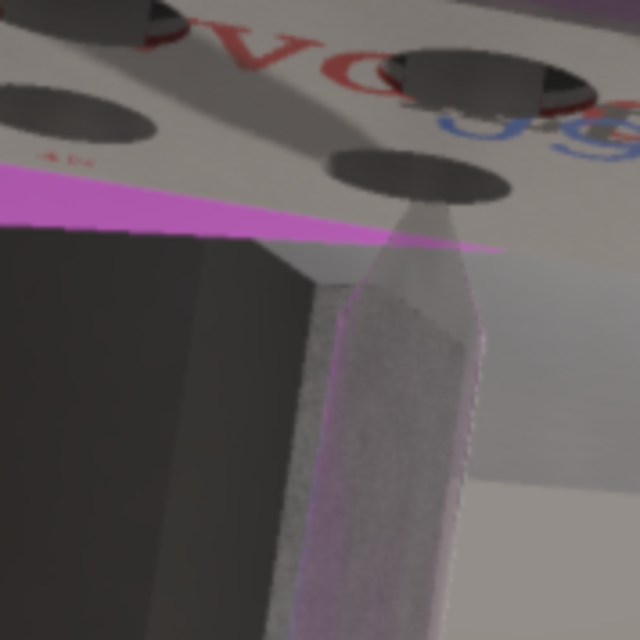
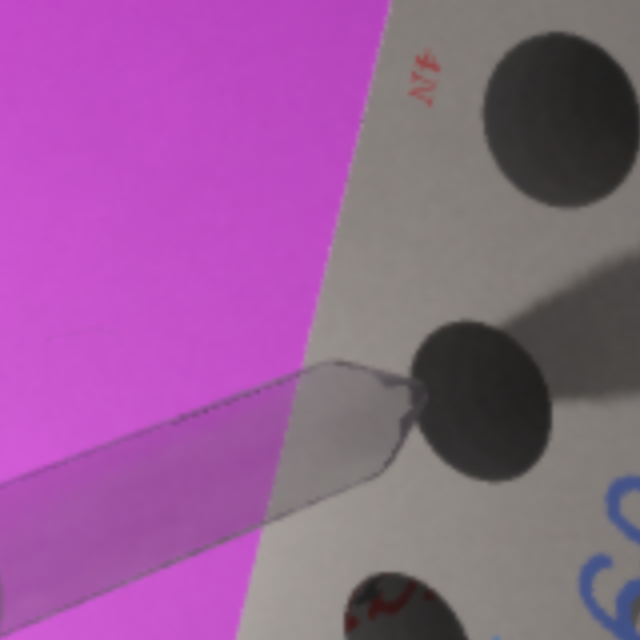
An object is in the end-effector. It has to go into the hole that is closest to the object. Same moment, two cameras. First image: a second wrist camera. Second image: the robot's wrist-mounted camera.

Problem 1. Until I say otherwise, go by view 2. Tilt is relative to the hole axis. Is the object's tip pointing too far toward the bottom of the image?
No

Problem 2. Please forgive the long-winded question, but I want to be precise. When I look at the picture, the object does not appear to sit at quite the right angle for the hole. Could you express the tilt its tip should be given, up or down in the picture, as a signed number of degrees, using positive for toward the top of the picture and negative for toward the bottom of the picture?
-3°

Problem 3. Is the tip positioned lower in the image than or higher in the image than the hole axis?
Higher

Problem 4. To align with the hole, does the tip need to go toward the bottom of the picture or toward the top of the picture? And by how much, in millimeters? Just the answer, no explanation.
Down, 2 mm

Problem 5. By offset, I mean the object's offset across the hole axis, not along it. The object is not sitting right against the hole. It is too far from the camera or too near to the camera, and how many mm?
Too far from the camera, by 5 mm.

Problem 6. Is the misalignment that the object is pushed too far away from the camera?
Yes

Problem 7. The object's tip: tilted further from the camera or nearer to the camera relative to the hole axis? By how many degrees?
Further, 5 deg

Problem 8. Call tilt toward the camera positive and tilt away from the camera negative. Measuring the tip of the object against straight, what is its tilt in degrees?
-5°

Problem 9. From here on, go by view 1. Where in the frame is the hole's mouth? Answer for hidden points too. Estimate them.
(415, 177)

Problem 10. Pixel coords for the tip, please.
(430, 204)

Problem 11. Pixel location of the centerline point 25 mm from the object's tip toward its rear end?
(376, 565)

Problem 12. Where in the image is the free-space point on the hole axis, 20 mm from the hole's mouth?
(373, 479)

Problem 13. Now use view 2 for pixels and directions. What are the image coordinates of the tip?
(413, 393)

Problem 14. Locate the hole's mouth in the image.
(478, 401)

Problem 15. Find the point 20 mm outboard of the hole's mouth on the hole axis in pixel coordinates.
(288, 464)

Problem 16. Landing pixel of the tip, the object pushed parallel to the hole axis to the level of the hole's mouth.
(416, 392)

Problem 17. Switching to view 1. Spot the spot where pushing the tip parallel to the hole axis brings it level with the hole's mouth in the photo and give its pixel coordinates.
(431, 200)

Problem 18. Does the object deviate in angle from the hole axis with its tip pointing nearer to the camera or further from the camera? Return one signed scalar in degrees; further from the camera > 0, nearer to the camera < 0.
6

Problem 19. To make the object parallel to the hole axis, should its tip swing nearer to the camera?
Yes
